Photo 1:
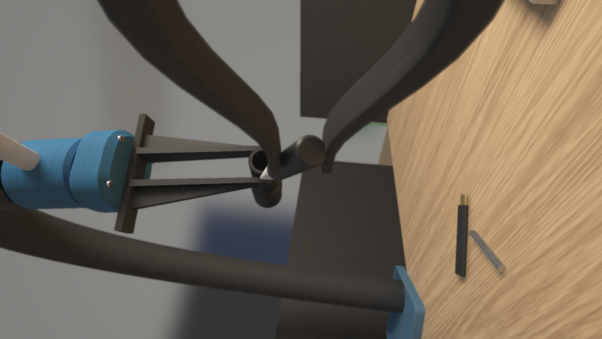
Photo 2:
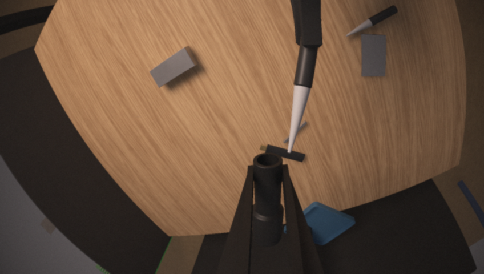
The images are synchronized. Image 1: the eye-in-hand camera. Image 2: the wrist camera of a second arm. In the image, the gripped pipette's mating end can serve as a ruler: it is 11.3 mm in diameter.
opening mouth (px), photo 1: (263, 160)
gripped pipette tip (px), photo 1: (261, 177)
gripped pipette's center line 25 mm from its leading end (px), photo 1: (270, 173)
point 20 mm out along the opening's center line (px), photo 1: (261, 148)
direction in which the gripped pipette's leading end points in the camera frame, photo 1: [-0.32, 0.13, 0.94]
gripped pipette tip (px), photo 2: (289, 152)
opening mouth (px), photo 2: (267, 159)
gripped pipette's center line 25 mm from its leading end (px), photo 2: (297, 115)
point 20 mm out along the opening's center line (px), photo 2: (267, 132)
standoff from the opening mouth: 5.3 mm
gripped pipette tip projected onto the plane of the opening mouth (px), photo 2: (288, 159)
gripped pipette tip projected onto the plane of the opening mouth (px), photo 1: (262, 180)
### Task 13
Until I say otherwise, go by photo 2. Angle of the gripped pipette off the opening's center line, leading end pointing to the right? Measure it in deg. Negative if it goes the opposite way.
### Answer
-11.1
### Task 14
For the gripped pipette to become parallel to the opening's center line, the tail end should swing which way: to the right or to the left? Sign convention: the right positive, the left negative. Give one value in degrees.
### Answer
-11.1
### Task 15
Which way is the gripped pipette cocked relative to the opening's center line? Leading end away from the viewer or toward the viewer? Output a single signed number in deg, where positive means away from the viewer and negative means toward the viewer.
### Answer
-16.4
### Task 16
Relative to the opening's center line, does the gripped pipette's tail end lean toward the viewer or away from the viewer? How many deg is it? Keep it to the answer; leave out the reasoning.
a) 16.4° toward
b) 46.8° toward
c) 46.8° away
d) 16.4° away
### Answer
d
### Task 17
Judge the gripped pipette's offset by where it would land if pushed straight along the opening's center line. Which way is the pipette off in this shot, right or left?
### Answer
It's off to the right.
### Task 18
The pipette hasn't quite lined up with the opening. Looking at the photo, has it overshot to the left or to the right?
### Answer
It has overshot to the right.
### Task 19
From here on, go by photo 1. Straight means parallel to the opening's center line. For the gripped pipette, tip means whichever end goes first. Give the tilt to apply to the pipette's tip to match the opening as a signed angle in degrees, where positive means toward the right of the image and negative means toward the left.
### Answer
+12.3°
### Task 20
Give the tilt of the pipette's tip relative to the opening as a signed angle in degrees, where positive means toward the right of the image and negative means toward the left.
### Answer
-12.3°
